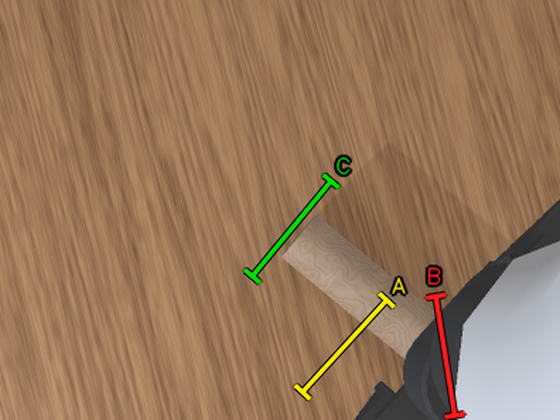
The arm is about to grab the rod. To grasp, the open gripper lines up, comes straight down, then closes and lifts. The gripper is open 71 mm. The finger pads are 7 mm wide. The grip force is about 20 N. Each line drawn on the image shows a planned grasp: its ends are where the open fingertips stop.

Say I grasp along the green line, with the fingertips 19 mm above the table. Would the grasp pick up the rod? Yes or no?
No
